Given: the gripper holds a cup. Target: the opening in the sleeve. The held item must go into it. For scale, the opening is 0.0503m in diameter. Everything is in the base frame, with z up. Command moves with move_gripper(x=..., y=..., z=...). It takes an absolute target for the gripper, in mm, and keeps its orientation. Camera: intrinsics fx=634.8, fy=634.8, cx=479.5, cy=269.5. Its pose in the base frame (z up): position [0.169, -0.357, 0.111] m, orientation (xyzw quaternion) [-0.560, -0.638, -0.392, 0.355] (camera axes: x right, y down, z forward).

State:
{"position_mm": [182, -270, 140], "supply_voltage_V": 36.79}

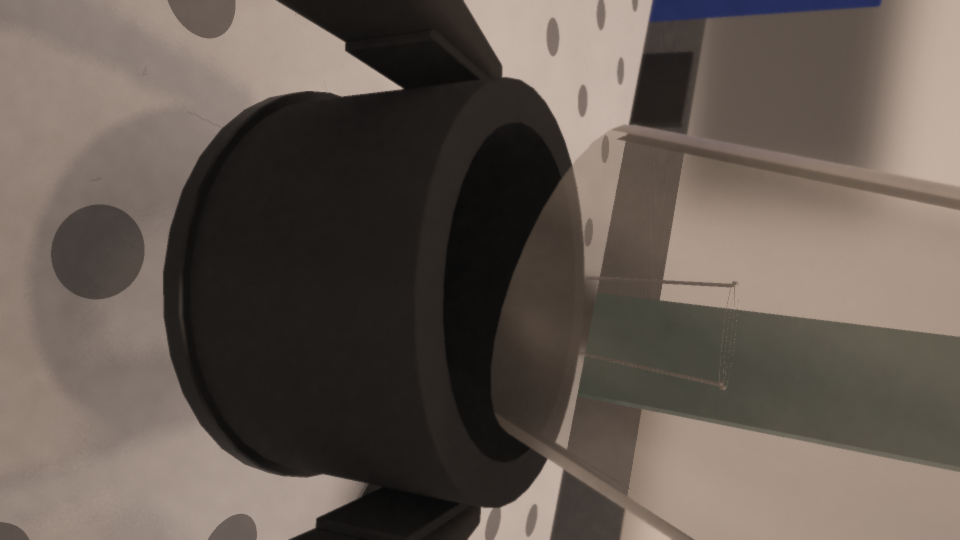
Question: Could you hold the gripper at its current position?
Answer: move_gripper(x=182, y=-270, z=140)
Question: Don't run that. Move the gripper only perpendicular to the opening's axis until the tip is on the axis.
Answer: move_gripper(x=183, y=-270, z=140)
